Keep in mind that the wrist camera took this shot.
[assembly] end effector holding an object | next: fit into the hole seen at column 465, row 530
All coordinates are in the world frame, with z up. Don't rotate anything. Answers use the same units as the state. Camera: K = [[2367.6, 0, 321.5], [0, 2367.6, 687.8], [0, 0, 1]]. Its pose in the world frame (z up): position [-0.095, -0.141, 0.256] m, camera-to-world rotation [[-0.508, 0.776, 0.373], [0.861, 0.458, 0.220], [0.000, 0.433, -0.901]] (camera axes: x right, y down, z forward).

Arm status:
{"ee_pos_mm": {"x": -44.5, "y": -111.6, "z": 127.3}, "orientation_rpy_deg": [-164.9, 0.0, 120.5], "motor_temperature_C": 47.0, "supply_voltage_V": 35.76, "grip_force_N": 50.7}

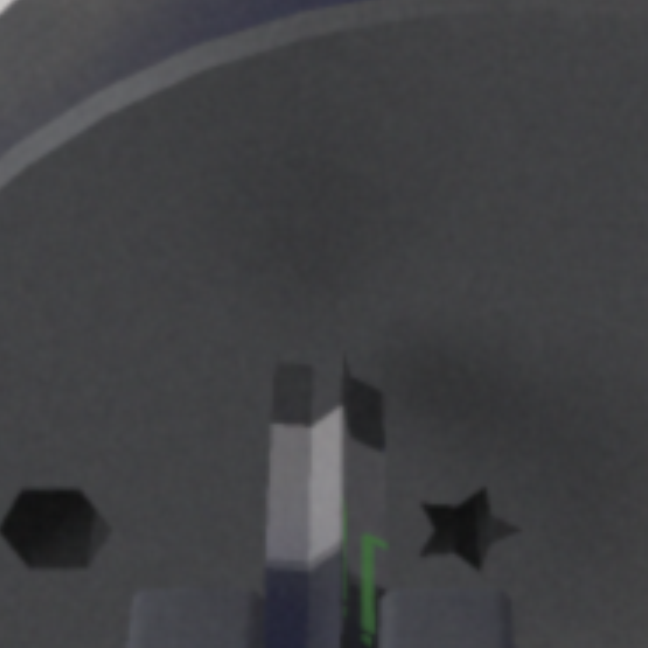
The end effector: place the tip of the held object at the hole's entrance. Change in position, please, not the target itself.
{"x": 7.4, "y": 16.8, "z": -11.2}
